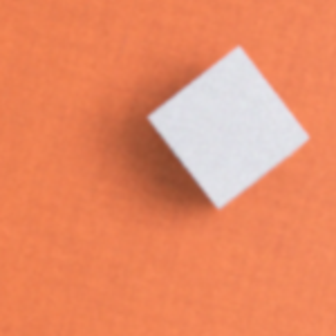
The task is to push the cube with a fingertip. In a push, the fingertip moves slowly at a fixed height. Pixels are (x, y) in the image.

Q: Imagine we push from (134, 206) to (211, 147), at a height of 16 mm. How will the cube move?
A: It slides along with almost no turn.
